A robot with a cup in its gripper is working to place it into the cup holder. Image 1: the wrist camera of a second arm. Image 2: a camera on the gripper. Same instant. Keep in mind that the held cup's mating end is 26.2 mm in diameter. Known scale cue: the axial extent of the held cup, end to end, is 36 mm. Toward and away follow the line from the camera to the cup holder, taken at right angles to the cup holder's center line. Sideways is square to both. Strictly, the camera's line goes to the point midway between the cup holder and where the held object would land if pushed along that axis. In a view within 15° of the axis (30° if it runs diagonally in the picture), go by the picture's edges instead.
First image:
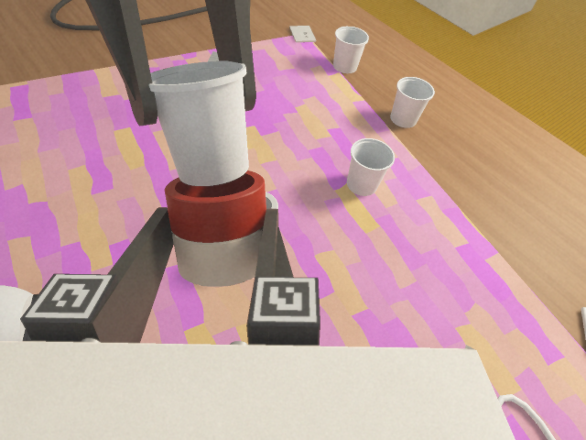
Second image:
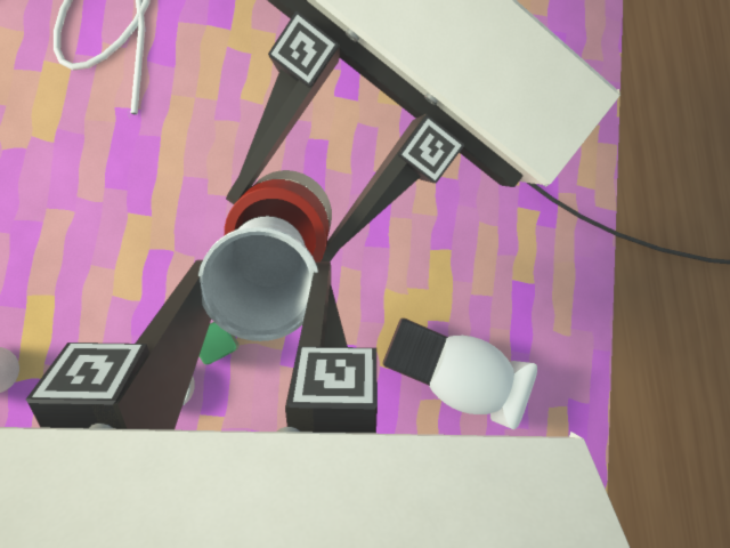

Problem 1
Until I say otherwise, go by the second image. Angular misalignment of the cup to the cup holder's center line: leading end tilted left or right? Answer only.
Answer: Left

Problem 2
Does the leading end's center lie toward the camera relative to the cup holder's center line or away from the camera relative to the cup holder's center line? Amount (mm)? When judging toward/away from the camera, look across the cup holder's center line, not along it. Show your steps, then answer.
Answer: The second image: leading end at [268, 253], cup holder at [274, 238]
The first image: leading end at [214, 170], cup holder at [215, 183]
Let g be the gap along the axis, d the offset away from the second image's camera, and s the offset to the right in the second image
s ≈ 0.4 mm
In the second image it looks 5.6 mm out along the axis: 0.35 g + 0.94 d = 5.6
In the first image it looks 4.8 mm out along the axis: 0.95 g + 0.32 d + 0.04 s = 4.8
Solving: g = 3.5 mm, d = 4.7 mm
=> 4.7 mm away

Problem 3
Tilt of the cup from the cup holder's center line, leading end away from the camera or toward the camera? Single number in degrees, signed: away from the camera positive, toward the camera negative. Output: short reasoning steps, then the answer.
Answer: If it were straight, the cup would be seen about 22° from end-on
It's seen about 16° from end-on
Its tail end leans 22 - 16 = 6° toward the camera, so its leading end points away from the camera
=> 6

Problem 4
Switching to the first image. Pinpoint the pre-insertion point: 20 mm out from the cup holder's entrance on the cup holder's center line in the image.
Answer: [208, 128]

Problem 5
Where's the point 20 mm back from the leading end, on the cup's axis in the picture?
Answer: [203, 118]

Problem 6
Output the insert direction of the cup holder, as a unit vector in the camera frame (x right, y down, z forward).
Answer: [0.03, 0.91, 0.42]

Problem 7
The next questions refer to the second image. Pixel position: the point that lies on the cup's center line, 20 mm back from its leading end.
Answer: [263, 270]

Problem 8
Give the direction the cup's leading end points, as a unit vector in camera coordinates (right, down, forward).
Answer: [-0.11, -0.31, 0.95]

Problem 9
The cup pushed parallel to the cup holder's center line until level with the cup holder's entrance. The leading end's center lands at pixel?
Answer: [270, 249]

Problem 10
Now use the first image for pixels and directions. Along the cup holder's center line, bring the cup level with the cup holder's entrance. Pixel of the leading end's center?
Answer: [215, 179]

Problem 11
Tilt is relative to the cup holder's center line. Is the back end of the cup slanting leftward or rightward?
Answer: It slants leftward.
